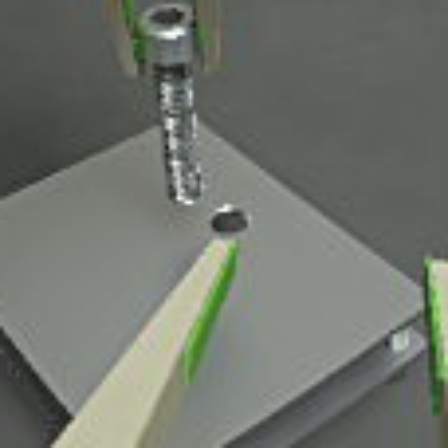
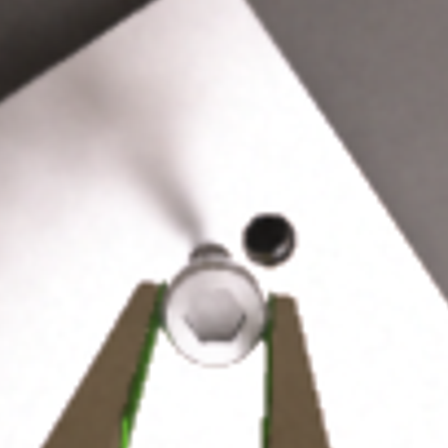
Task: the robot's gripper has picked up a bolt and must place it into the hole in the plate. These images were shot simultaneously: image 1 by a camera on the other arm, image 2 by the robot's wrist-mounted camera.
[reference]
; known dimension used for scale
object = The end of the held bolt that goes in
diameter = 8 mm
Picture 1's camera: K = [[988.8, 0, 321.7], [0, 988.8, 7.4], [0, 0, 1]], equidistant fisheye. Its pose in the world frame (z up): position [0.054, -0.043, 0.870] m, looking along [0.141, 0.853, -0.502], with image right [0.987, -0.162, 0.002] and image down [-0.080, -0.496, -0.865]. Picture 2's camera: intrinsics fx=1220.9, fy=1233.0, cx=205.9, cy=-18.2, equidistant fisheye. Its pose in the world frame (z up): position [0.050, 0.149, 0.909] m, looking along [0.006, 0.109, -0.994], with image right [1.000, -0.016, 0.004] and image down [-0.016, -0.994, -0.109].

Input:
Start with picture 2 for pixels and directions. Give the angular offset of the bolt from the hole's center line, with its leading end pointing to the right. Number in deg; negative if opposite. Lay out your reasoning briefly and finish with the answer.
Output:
Leading end at [211, 267]
30 mm back along its center line: [213, 296]
If it were straight, that would be at [213, 296]
The difference has a component of 0.0 px to the right
At about 7.98 px/mm, that's 0.0 / 7.98 = 0.0 mm
Its back end leans asin(0.0 / 30) = 0° that way
Answer: 0
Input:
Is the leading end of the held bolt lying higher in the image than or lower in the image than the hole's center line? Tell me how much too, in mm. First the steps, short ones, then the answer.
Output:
Leading end at [211, 267], hole at [269, 240]
Gap along the axis ≈ 11.6 mm
Pushed straight in, it lands at [210, 258]
Its miss has a component of 18.1 px toward the bottom of the picture
Scale that way ≈ 6.26 px/mm
Offset = 18.1 / 6.26 = 2.9 mm
Answer: lower, 2.9 mm
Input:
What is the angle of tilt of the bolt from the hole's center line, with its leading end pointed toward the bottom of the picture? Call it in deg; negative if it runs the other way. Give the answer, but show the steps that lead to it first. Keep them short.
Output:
Leading end at [211, 267]
30 mm back along its center line: [213, 296]
If it were straight, that would be at [213, 296]
The difference has a component of 0.0 px toward the top of the picture
At about 7.89 px/mm, that's 0.0 / 7.89 = 0.0 mm
Its back end leans asin(0.0 / 30) = 0° that way
Answer: 0
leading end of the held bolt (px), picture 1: [185, 194]
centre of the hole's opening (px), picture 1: [228, 220]
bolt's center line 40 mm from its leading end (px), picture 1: [170, 42]
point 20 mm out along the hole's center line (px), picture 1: [223, 153]
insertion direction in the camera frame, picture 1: [0.00, 0.86, 0.50]
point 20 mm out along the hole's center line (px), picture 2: [276, 254]
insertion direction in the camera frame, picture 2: [0.00, 0.11, 0.99]
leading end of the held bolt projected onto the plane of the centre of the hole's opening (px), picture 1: [189, 232]
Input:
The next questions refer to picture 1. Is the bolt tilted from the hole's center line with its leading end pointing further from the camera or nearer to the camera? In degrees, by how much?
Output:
0°
